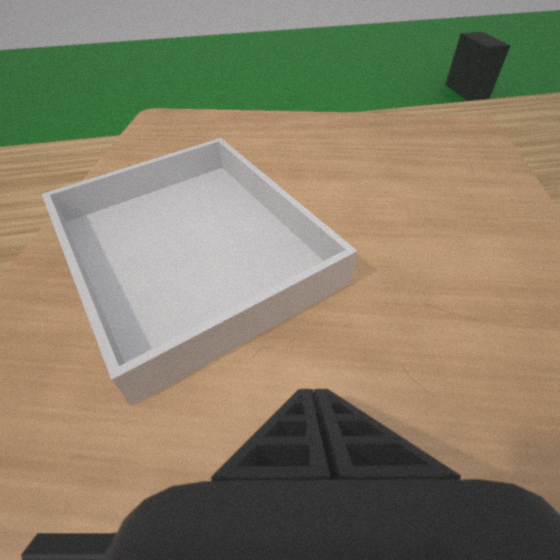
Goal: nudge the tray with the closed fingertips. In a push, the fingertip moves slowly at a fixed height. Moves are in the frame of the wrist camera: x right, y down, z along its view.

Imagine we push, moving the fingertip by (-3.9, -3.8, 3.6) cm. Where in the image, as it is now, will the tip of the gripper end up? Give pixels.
(224, 299)

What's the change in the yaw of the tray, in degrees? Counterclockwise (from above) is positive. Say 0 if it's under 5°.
0

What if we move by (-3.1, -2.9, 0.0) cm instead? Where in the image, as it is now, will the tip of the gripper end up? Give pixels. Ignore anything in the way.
(232, 328)

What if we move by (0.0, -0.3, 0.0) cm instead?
(313, 398)
